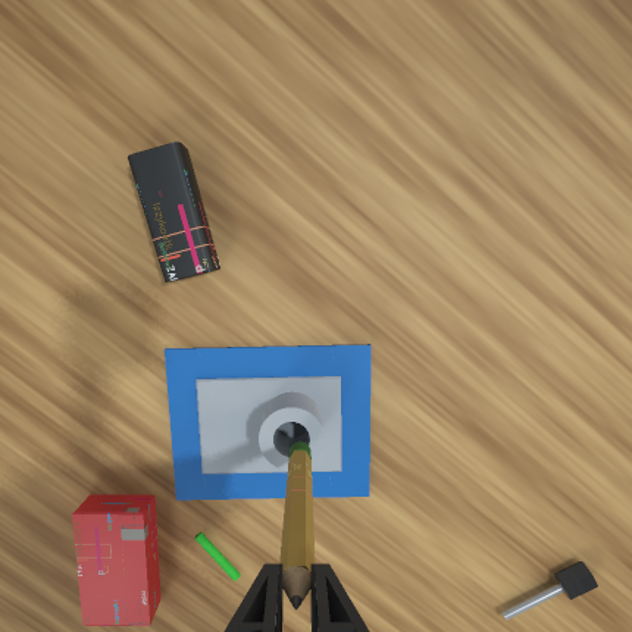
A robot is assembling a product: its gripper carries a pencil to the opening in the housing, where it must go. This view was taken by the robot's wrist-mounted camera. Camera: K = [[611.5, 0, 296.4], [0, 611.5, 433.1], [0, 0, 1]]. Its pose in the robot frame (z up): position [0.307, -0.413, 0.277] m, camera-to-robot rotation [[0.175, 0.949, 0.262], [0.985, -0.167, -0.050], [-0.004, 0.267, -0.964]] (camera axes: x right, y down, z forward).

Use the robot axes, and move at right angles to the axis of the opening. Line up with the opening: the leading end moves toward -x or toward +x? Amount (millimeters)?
-x, 3.6 mm
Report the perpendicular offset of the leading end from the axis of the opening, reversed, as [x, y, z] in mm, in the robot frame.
[-3.6, -3.3, 0.0]
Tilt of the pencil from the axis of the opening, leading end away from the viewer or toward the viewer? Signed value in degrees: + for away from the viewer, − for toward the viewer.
1.2
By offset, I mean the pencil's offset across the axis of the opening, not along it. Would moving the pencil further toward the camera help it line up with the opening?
Yes
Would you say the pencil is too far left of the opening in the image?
No
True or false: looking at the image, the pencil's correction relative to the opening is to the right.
False
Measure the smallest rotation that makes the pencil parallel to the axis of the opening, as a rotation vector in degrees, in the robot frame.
[0, 1, 0]
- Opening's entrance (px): (291, 439)
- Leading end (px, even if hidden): (300, 451)
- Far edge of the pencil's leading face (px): (300, 459)
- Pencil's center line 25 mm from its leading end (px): (299, 468)
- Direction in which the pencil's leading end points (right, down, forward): [0.01, -0.25, 0.97]
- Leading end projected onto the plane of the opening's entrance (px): (300, 446)
